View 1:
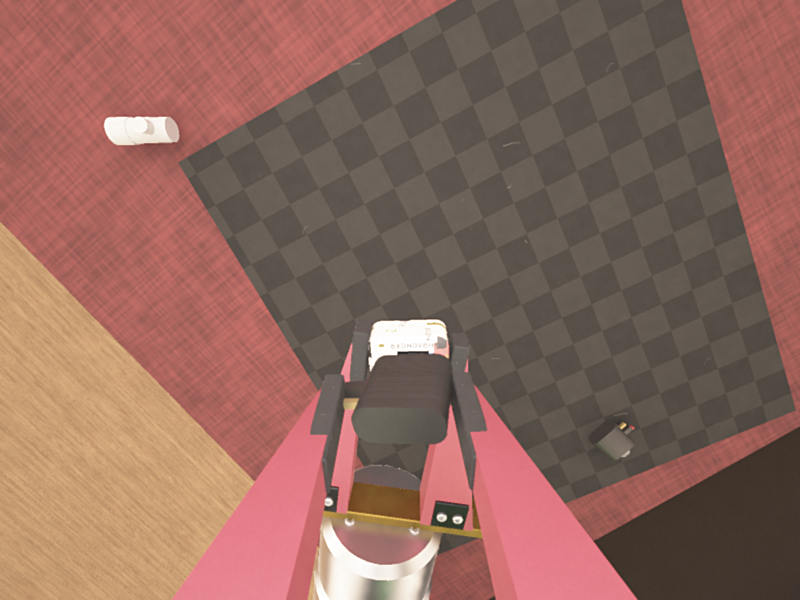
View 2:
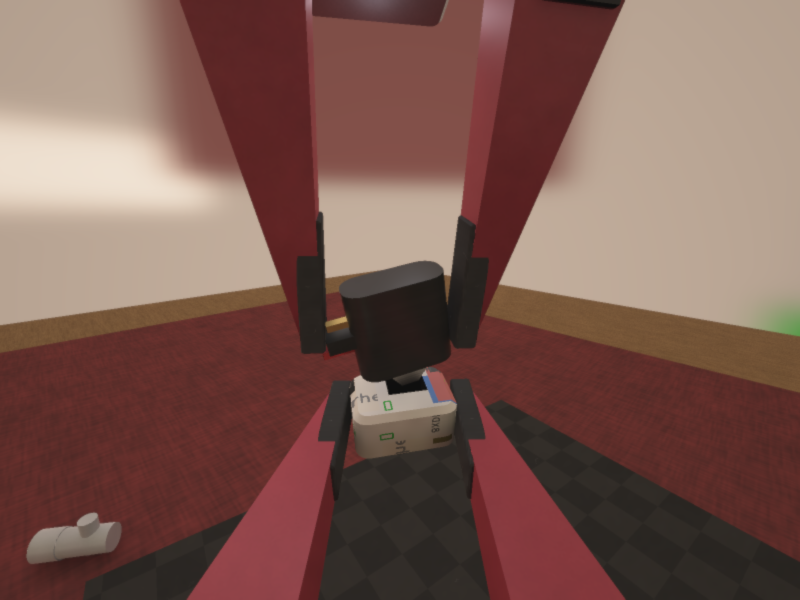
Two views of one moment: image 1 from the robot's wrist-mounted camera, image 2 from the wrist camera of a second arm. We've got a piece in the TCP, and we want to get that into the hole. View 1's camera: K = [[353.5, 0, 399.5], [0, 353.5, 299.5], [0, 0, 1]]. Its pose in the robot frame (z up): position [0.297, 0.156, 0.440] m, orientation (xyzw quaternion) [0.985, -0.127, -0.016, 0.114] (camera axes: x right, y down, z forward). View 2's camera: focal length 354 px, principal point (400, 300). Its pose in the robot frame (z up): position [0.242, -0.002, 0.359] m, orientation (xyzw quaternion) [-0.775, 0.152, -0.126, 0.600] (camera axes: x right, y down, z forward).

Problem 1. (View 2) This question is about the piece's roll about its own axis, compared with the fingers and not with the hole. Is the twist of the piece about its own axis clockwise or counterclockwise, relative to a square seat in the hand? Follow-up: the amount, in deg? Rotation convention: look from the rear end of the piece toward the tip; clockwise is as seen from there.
9° counterclockwise
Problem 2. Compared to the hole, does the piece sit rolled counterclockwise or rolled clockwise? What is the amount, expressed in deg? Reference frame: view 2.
6° counterclockwise
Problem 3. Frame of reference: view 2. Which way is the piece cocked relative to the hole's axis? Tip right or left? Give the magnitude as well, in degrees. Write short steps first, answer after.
Tip at (408, 379)
30 mm back along its center line: (395, 304)
If it were straight, that would be at (409, 301)
The difference has a component of 13.6 px left
At about 3.26 px/mm, that's 13.6 / 3.26 = 4.2 mm
Its rear end leans asin(4.2 / 30) = 8° that way, so its tip points right
Answer: 8° right
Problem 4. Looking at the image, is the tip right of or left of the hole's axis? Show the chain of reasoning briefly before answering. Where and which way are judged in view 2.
Tip at (408, 379), hole at (405, 384)
Gap along the axis ≈ 0.6 mm
Pushed straight in, it lands at (408, 381)
Its miss has a component of 2.9 px right
Scale that way ≈ 2.92 px/mm
Offset = 2.9 / 2.92 = 1.0 mm
Answer: right
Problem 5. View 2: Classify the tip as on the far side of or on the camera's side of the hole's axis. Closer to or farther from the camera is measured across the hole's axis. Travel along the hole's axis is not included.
far side
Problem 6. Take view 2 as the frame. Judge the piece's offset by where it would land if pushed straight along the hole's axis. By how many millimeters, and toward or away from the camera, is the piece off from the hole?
1.8 mm away from the camera.
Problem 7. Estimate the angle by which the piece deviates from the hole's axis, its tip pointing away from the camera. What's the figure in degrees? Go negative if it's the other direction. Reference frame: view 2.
3
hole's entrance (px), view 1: (413, 359)
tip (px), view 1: (416, 357)
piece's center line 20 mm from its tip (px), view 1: (408, 388)
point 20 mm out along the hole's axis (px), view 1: (412, 390)
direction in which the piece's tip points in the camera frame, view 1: [0.19, -0.42, 0.89]
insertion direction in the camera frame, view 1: [0.04, -0.41, 0.91]
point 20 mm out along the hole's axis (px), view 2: (406, 333)
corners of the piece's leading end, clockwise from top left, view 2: (399, 379), (415, 374), (418, 380), (402, 385)
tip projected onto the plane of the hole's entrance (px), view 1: (416, 356)
